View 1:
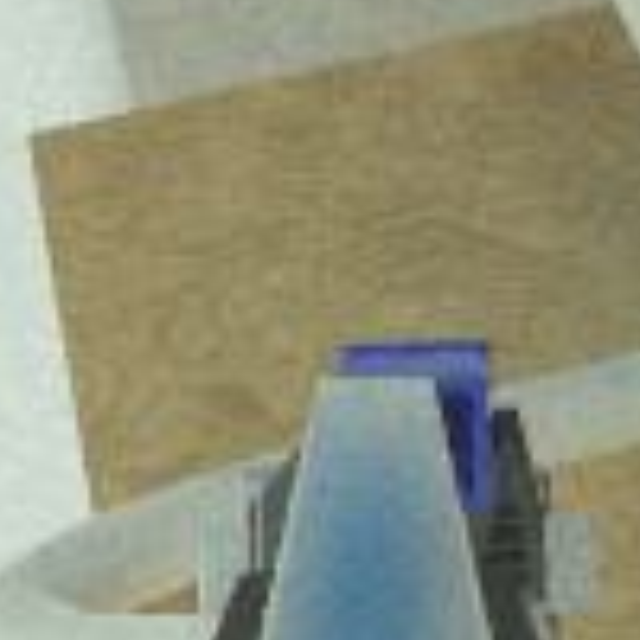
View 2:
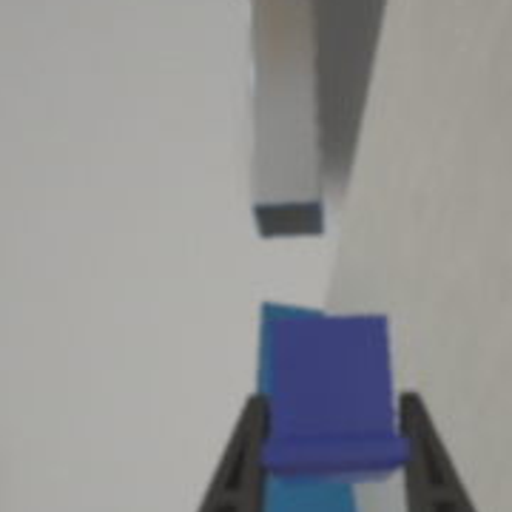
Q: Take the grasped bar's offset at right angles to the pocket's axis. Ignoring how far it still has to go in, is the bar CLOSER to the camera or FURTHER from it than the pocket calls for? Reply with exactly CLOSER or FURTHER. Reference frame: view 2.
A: FURTHER

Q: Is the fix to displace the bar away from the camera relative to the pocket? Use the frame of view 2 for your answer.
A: No

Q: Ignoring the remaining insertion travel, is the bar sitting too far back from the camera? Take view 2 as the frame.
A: Yes.

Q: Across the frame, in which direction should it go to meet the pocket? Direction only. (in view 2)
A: right

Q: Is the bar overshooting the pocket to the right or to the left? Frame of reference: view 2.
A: left
